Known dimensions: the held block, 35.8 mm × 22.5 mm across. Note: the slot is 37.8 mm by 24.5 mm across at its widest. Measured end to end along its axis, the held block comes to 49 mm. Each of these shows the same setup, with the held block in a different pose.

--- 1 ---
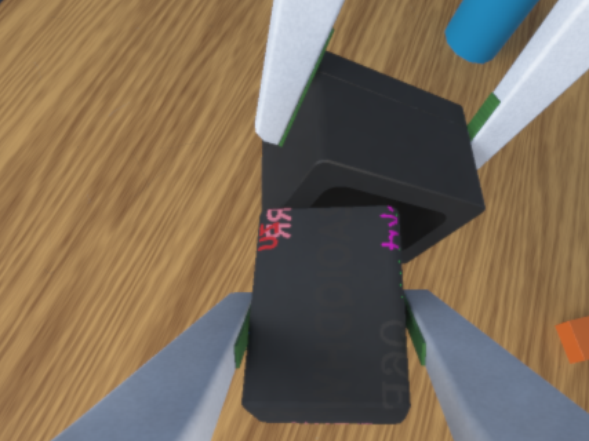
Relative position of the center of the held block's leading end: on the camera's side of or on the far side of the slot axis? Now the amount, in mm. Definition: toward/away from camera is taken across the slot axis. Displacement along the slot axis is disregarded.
1.7 mm to the camera's side
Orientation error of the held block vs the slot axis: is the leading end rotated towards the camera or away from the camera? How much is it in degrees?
2.2° away
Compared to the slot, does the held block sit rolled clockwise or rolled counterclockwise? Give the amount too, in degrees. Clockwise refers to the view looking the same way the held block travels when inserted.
32.2° counterclockwise

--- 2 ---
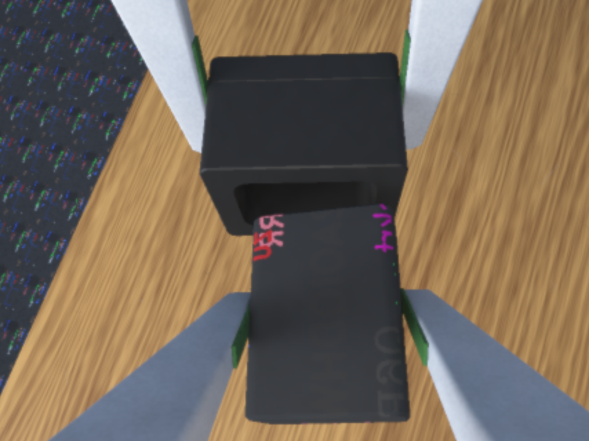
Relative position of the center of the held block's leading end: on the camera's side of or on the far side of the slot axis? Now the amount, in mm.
2.1 mm to the camera's side
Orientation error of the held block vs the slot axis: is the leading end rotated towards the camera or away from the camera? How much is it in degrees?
0.0°
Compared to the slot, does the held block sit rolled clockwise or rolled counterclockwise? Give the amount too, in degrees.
10.4° counterclockwise

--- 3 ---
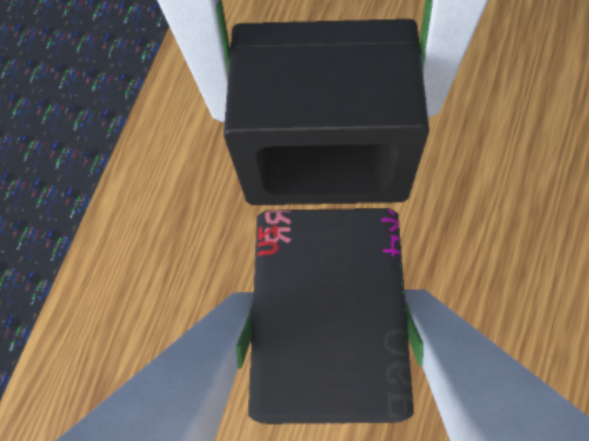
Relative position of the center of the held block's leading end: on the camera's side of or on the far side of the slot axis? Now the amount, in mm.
0.0 mm
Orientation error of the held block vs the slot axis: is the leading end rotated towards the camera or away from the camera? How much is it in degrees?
0.0°
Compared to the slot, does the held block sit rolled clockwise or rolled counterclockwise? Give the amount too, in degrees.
0.0°

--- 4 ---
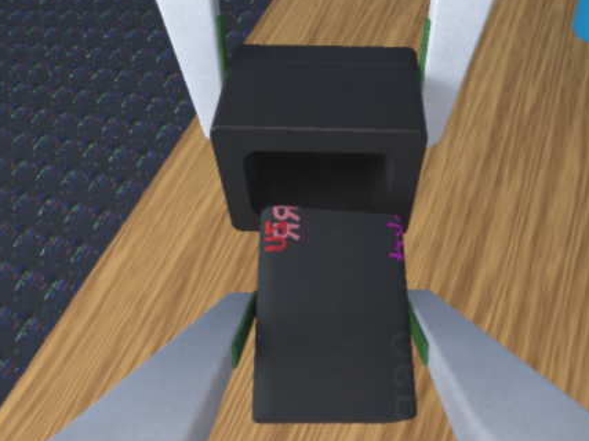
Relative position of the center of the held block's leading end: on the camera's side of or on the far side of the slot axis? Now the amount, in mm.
7.7 mm to the far side
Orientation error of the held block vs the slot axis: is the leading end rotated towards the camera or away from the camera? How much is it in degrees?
13.9° towards
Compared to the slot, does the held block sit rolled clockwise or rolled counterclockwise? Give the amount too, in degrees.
10.0° clockwise

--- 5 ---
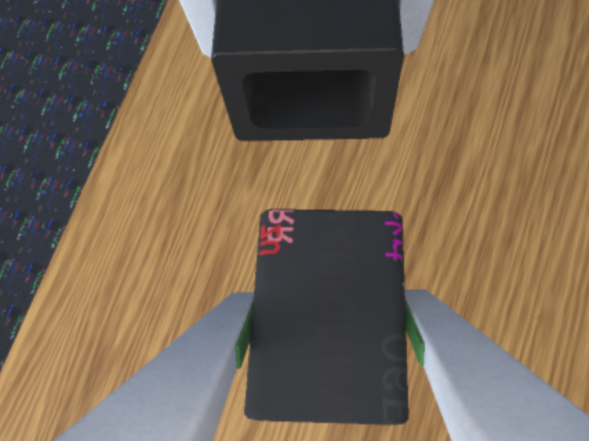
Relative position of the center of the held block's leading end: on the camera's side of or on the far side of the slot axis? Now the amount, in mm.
0.1 mm to the far side
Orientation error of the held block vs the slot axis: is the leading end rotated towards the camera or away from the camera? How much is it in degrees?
1.3° towards
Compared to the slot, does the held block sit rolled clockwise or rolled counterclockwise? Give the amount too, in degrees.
0.0°

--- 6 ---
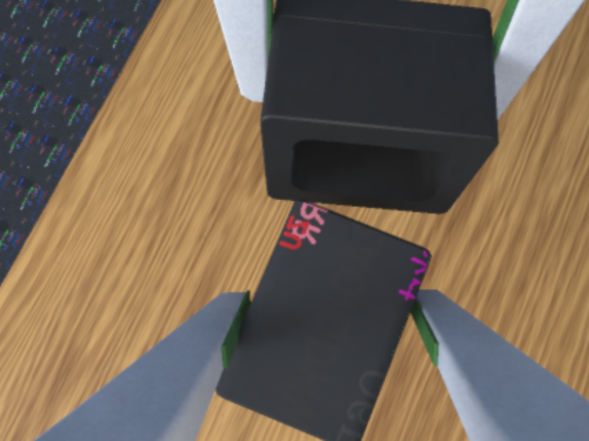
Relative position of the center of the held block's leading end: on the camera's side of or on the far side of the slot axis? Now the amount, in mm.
9.4 mm to the far side
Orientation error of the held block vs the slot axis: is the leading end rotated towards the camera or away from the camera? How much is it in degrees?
10.0° towards
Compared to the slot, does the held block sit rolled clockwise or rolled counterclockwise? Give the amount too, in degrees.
0.2° counterclockwise
